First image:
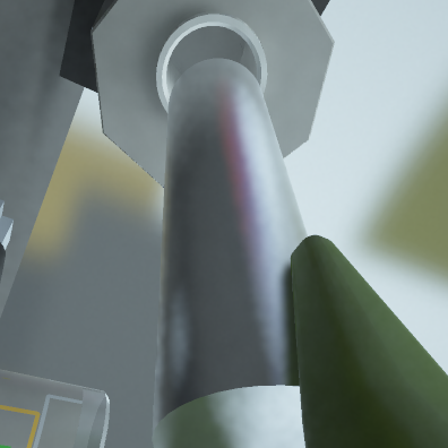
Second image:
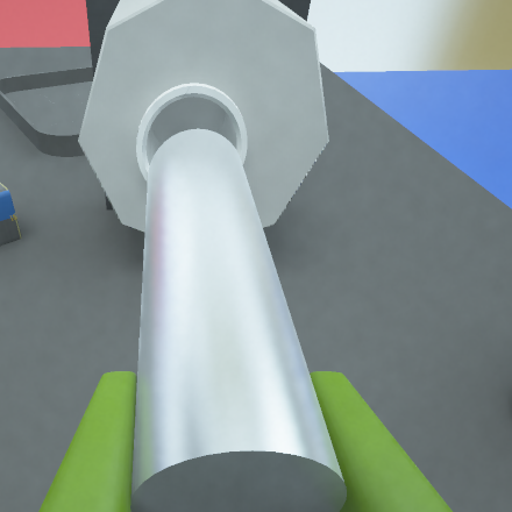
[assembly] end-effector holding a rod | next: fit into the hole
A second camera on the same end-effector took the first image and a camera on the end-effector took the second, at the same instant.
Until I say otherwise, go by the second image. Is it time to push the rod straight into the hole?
Yes. It's lined up and straight, so slide it straight in.
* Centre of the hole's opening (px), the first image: [211, 80]
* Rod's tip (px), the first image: [215, 111]
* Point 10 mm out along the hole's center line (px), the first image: [213, 92]
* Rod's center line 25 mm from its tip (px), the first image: [220, 152]
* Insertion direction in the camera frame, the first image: [-0.02, -0.75, 0.66]
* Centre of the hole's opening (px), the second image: [191, 150]
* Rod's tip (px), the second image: [195, 181]
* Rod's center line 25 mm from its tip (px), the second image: [200, 221]
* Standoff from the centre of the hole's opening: 24.6 mm
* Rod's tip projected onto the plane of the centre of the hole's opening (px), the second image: [191, 150]
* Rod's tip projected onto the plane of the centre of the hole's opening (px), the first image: [211, 80]
